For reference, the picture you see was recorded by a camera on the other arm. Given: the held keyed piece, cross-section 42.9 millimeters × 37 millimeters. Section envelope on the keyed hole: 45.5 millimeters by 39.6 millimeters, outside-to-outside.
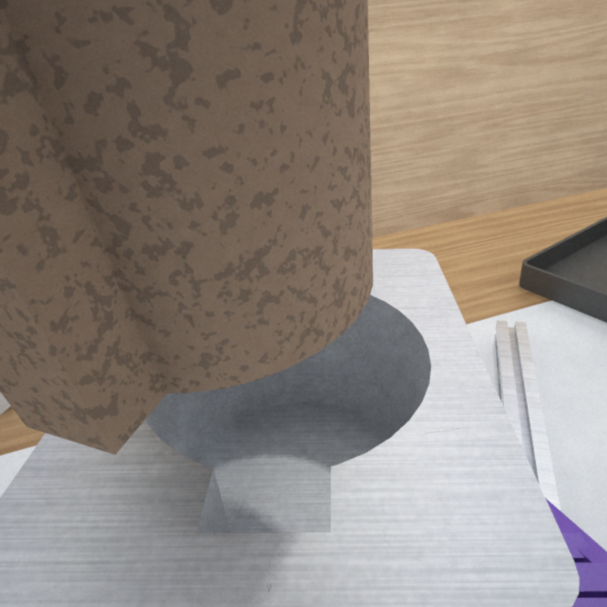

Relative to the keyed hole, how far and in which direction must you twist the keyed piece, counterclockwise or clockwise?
Twist it 20° counterclockwise.
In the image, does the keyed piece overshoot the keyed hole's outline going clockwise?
Yes.
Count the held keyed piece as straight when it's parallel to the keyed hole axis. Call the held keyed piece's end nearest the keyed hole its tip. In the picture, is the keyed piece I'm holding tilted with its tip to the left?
No
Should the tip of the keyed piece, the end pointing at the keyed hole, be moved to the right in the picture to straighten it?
No
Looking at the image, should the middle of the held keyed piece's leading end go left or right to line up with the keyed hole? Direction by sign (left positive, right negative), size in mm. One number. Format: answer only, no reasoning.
-6.9
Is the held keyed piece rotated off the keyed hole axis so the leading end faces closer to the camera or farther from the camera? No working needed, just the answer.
Farther
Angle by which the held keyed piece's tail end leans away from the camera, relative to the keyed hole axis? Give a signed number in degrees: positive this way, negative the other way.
-2
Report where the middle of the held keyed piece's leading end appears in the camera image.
(225, 289)
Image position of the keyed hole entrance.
(287, 352)
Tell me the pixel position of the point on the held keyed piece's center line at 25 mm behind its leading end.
(166, 62)
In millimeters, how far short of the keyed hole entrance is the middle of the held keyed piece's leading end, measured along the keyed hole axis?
10.9 mm
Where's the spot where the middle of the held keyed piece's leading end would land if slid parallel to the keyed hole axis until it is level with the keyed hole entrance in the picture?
(237, 356)
